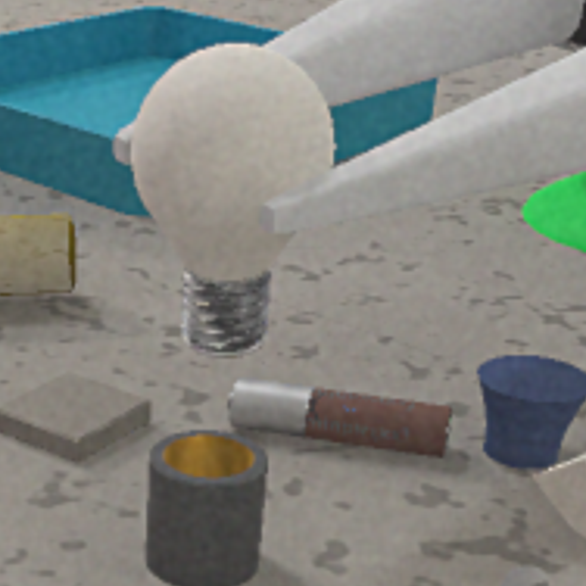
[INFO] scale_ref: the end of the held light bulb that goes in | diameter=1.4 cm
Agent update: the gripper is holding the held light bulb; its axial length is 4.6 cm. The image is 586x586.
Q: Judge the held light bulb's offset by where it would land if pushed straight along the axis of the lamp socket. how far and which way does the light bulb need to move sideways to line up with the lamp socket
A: 1 mm left
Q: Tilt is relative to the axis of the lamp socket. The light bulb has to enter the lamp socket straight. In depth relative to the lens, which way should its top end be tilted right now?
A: Away from the lens
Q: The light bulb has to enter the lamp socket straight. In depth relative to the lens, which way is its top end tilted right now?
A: Toward the lens
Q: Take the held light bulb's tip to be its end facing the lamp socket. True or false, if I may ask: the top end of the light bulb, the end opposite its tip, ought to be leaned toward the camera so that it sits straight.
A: False
